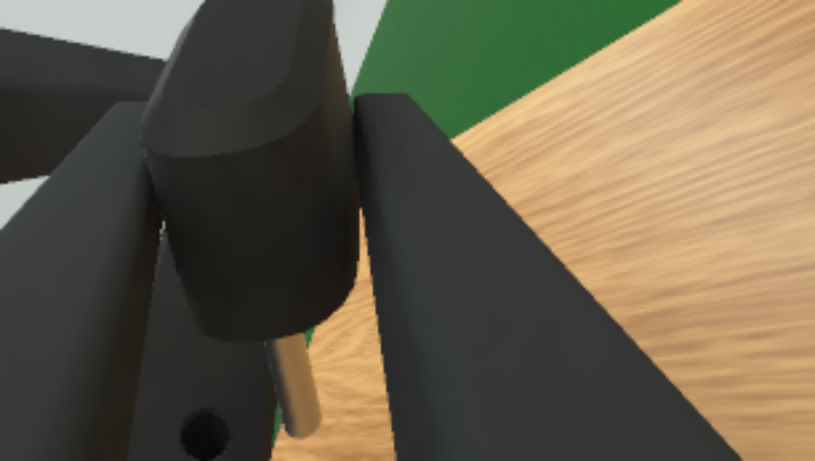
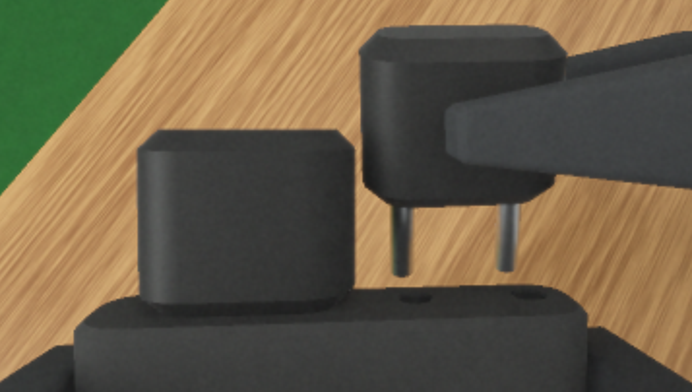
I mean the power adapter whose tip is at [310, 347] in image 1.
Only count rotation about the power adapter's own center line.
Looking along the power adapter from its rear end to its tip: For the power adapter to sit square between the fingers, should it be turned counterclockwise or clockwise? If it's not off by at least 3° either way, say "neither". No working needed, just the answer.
counterclockwise
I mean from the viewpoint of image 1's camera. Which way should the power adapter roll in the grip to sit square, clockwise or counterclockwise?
counterclockwise
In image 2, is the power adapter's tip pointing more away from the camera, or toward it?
away
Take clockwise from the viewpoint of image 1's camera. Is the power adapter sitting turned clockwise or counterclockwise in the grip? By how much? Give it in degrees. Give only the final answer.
clockwise, 8°
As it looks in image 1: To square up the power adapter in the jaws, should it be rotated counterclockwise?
yes
